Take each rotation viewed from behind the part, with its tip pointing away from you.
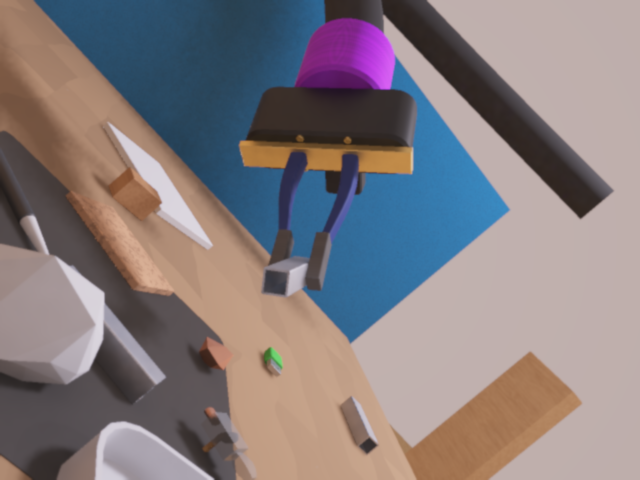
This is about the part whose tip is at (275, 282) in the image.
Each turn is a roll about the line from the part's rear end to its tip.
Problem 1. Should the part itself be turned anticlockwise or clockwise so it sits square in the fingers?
Clockwise
